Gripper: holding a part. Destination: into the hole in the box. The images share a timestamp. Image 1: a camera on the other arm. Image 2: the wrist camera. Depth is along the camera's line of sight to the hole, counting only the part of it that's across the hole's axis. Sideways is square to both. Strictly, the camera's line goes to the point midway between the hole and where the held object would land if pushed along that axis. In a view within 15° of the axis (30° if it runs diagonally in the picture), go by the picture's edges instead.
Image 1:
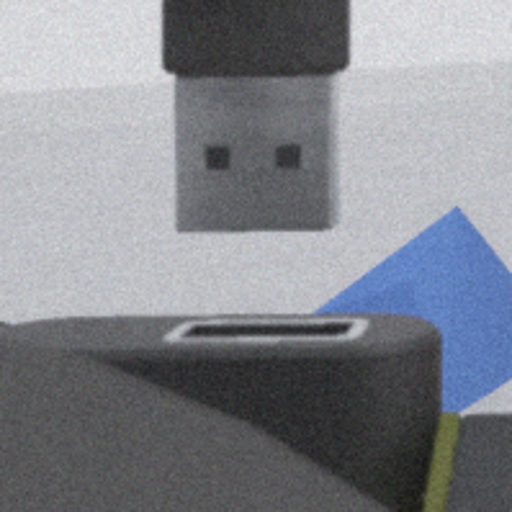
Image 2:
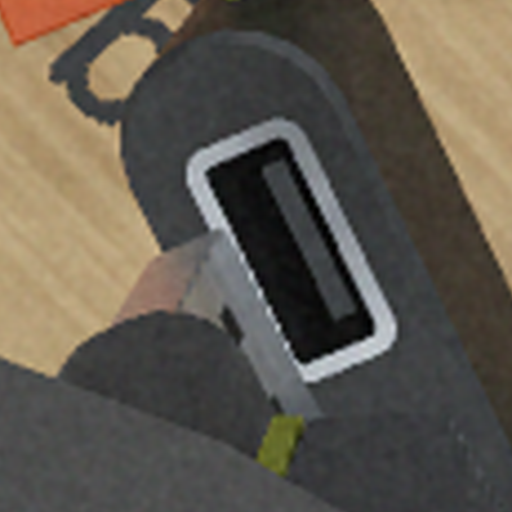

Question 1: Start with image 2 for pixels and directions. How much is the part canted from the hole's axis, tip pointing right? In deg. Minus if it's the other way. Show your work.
Tip at (238, 341)
10 mm back along its center line: (196, 430)
If it were straight, that would be at (196, 430)
The difference has a component of 0.0 px left
At about 20.97 px/mm, that's 0.0 / 20.97 = 0.0 mm
Its rear end leans asin(0.0 / 10) = 0° that way
=> 0

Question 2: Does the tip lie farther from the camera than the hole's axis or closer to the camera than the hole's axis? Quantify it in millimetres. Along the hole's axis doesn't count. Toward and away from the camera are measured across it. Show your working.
Image 2: tip at (238, 341), hole at (291, 251)
Image 1: tip at (259, 228), hole at (268, 330)
Let g be the gap along the axis, d the offset away from image 2's camera, and s the offset to the right in image 2
s ≈ -0.6 mm
In image 2 it looks 5.2 mm out along the axis: 0.41 g + 0.91 d + 0.01 s = 5.2
In image 1 it looks 7.7 mm out along the axis: 0.98 g + 0.18 d - 0.1 s = 7.7
Solving: g = 7.4 mm, d = 2.4 mm
=> 2.4 mm farther

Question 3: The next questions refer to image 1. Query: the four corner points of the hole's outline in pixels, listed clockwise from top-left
(176, 339), (194, 324), (356, 322), (346, 336)

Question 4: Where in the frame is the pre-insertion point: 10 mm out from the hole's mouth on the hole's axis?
(267, 198)

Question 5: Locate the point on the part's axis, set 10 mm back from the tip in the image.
(258, 98)

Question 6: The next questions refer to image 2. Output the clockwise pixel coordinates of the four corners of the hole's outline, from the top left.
(201, 169), (284, 133), (380, 333), (299, 367)

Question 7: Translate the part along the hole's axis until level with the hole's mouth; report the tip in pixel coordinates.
(264, 284)

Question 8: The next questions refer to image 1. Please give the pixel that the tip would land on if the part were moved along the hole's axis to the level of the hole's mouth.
(260, 324)
